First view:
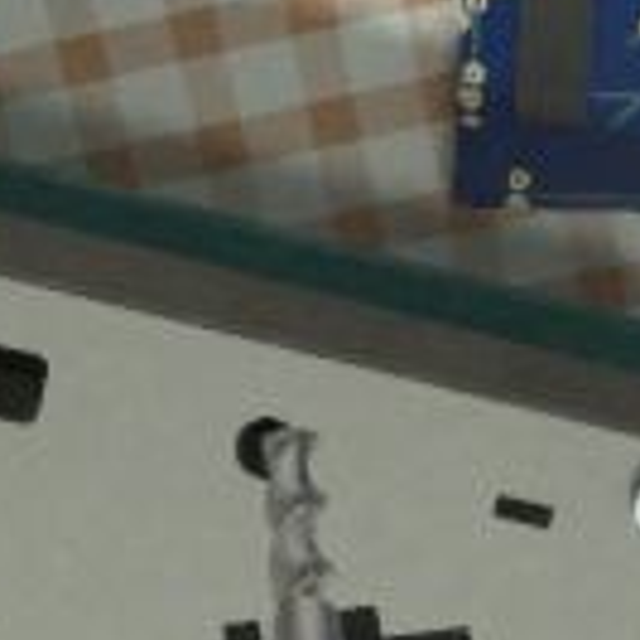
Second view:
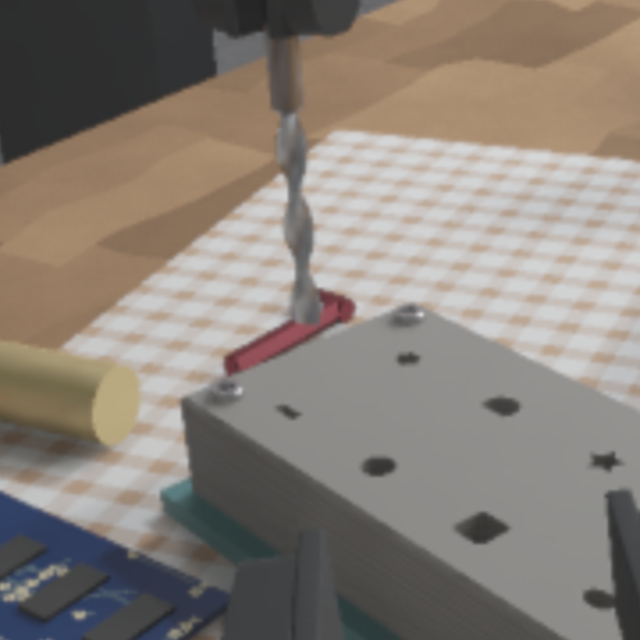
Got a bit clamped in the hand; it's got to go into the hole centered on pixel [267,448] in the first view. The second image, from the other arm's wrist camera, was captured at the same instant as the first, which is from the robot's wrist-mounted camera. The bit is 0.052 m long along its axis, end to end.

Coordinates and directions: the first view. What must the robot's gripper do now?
Swing the bit's tail end 3° left and 3° towards the camera, pivoting on its leading end. Shift the bit 1.9 mm left and 10.1 mm away from the camera. Then guide it straight in.
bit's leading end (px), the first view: (292, 441)
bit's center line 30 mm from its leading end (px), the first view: (307, 637)
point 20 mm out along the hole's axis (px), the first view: (260, 536)
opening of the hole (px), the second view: (378, 466)
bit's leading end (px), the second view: (306, 321)
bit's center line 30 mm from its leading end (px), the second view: (287, 99)
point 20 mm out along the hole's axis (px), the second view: (369, 344)
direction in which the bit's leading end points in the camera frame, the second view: [0.04, 0.90, 0.44]
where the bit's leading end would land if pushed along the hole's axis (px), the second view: (322, 493)
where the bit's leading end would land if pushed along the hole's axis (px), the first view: (297, 333)
